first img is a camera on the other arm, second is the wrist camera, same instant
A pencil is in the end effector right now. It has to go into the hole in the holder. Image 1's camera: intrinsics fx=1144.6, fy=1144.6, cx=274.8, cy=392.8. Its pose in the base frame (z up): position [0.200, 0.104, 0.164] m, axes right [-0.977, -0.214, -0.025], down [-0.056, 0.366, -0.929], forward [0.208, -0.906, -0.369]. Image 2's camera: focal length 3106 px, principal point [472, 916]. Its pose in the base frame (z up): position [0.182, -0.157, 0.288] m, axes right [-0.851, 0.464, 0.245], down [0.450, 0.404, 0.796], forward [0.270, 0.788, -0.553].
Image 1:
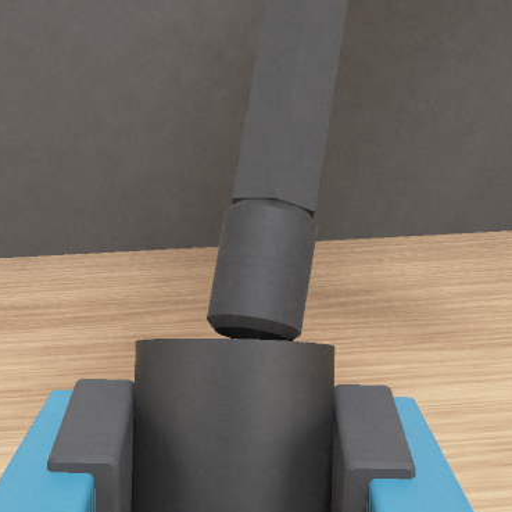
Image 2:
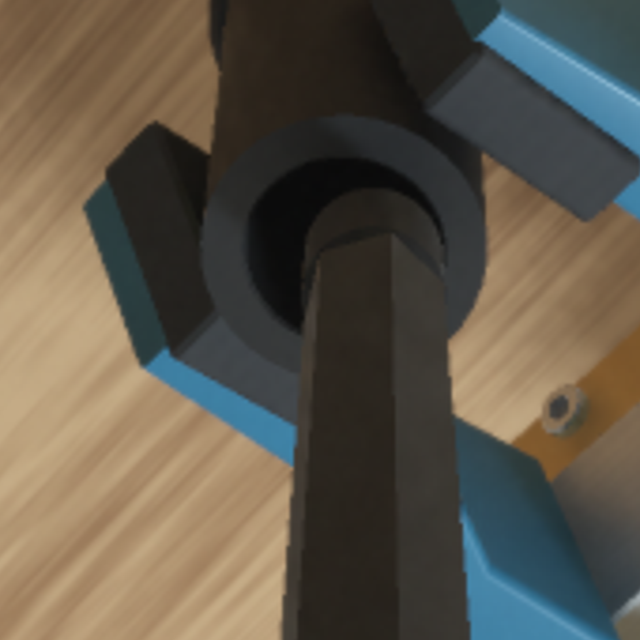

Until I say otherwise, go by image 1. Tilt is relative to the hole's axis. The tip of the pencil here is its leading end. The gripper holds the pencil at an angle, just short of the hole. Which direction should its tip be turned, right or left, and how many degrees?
Right, 8 degrees
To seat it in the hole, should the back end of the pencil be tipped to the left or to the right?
left
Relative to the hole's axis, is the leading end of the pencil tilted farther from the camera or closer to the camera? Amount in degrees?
7 degrees closer
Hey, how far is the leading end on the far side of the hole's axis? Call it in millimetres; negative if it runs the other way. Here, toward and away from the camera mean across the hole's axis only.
-1.3
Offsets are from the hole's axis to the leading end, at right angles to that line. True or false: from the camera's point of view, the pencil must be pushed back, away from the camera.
True
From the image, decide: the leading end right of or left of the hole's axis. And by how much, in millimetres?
1.7 mm right
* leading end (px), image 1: [252, 336]
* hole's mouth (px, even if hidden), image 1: [235, 344]
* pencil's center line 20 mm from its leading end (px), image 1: [282, 151]
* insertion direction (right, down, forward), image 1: [-0.02, 1.00, -0.01]
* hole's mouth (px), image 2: [344, 252]
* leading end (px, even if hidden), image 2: [373, 253]
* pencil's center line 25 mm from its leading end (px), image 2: [373, 349]
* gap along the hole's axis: 0.8 mm
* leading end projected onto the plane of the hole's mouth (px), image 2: [373, 248]
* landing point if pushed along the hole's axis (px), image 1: [252, 344]
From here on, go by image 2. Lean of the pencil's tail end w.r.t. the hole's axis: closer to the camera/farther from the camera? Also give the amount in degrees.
11 degrees closer
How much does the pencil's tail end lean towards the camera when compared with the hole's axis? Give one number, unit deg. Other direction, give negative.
11
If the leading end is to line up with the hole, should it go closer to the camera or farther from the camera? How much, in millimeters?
0.4 mm farther
